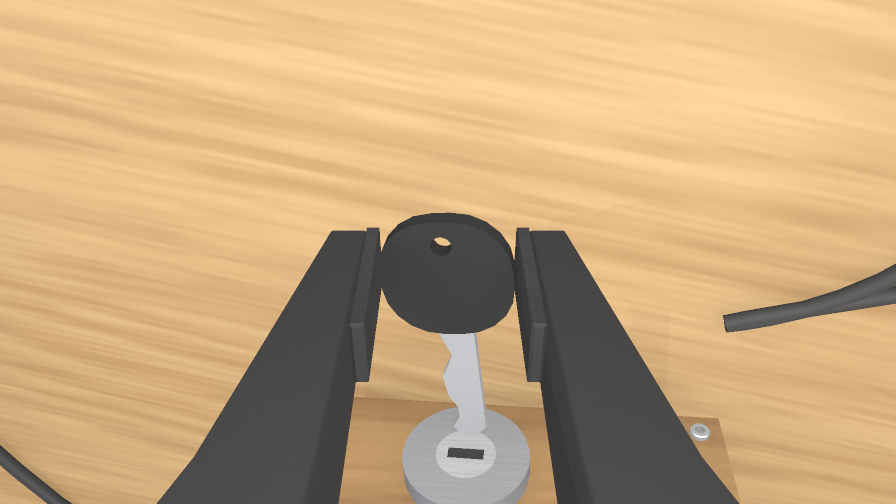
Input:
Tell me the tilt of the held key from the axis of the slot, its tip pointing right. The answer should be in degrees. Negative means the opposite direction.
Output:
4
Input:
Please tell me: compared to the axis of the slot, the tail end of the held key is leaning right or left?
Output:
Left
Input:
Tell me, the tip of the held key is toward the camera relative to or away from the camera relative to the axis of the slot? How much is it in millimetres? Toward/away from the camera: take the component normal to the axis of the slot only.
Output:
0.3 mm toward
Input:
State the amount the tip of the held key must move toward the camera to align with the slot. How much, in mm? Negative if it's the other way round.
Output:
-0.3
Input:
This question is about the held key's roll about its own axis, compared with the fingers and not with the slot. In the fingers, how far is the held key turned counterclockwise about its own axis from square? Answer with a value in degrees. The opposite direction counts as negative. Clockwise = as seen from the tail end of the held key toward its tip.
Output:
-9
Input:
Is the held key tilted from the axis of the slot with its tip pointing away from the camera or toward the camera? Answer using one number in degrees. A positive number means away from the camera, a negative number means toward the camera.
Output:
-1
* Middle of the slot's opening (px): (465, 453)
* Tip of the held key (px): (470, 431)
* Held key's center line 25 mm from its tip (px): (457, 347)
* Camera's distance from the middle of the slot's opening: 16.5 cm
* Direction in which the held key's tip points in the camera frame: [0.12, 0.84, 0.53]
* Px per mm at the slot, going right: 4.3
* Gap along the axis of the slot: 7.5 mm
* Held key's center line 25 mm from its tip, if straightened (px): (466, 347)
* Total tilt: 4°
